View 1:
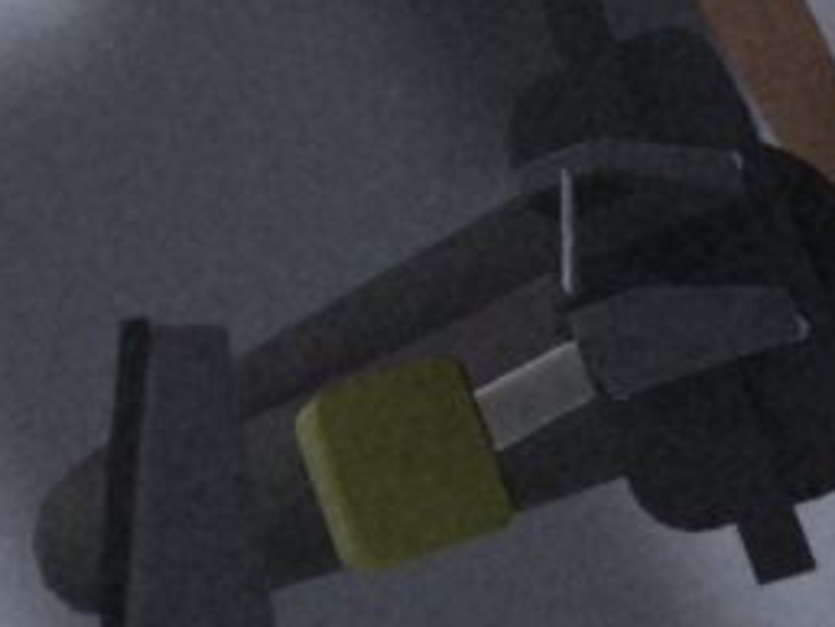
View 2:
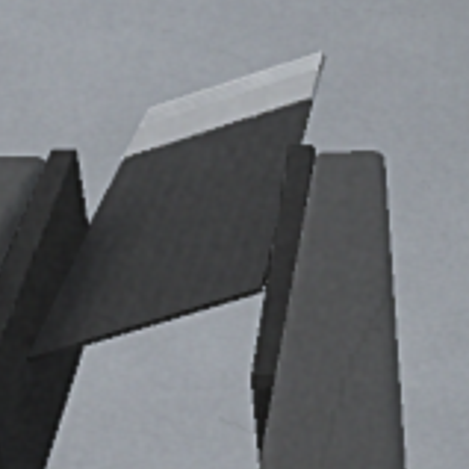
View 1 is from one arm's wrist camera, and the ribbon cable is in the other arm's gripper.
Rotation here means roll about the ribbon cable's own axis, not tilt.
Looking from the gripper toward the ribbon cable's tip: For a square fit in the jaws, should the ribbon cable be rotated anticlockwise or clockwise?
Clockwise
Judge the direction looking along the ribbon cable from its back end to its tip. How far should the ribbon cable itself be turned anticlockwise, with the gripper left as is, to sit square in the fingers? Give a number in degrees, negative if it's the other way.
-18
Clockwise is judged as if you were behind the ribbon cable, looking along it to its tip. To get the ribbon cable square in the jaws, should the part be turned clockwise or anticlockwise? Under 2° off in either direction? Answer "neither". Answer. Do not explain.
Clockwise
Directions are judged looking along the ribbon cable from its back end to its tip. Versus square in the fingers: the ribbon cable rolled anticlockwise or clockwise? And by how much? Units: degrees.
Anticlockwise, 18°
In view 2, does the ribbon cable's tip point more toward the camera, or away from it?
Away
